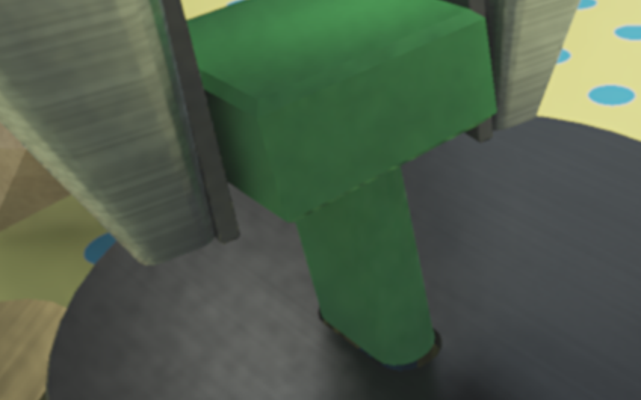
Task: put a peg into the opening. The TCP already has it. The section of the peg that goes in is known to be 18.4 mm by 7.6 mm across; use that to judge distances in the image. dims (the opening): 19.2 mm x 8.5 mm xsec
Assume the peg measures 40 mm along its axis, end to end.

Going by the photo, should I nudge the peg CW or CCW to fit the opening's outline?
Nudge it 3° CCW.
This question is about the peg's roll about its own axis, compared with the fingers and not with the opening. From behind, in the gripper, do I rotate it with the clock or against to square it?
with
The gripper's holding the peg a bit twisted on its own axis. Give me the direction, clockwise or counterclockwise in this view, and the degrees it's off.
Counterclockwise, 6°
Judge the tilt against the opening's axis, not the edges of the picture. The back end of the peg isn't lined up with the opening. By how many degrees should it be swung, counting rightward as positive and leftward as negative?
+4°
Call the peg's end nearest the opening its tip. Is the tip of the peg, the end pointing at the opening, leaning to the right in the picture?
Yes
